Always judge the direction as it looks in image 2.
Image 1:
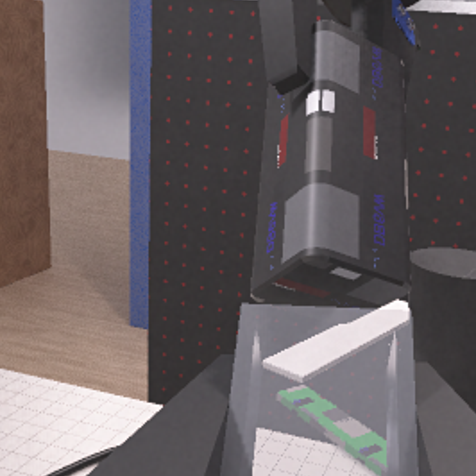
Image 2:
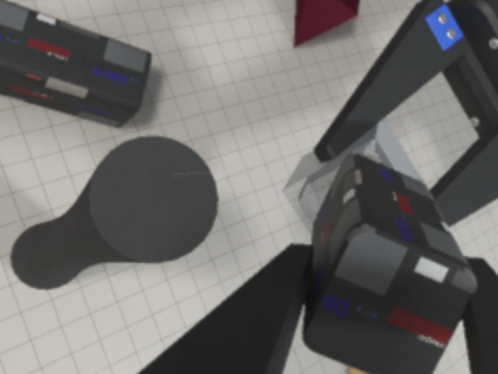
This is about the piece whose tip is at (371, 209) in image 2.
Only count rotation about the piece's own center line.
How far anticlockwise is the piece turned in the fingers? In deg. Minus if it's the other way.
-22
